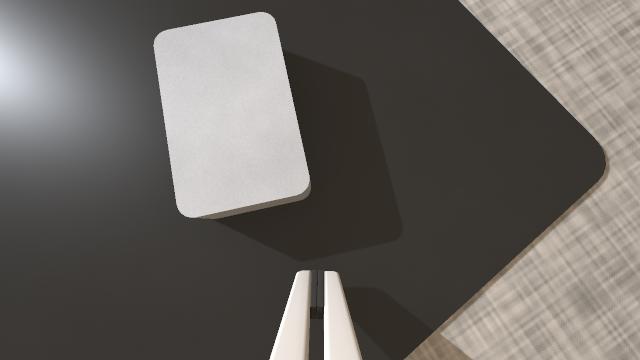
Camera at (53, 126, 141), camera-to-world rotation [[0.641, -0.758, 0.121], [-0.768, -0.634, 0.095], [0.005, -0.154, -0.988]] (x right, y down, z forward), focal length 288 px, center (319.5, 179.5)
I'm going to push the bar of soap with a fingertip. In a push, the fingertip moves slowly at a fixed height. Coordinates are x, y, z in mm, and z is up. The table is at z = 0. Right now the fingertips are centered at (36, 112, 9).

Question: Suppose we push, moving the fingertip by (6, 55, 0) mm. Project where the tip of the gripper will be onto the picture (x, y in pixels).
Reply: (233, 186)

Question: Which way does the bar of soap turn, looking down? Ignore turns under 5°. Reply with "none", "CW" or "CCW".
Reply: CW
